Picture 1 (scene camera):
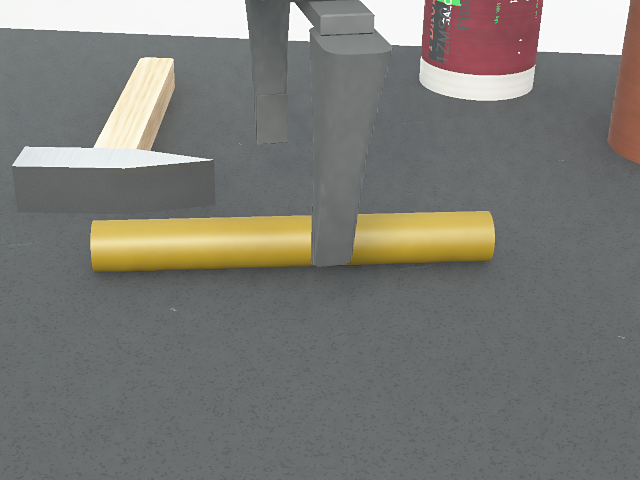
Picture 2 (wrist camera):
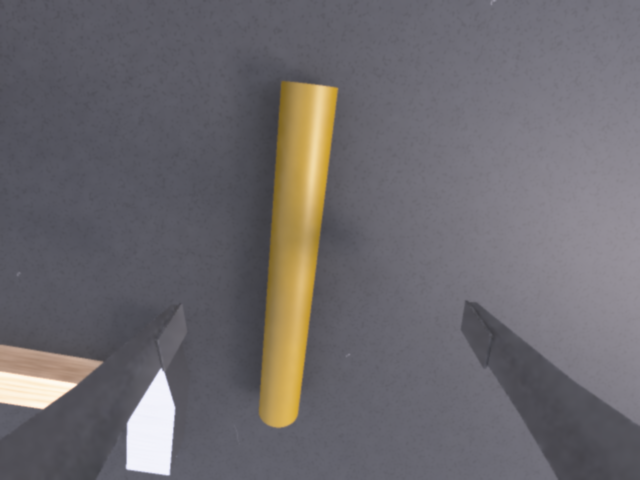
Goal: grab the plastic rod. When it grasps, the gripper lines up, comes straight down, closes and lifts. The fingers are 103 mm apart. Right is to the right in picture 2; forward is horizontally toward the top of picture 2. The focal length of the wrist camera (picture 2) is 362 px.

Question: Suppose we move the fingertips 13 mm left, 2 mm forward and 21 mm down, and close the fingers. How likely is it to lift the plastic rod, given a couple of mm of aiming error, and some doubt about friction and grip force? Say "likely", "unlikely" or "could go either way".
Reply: unlikely
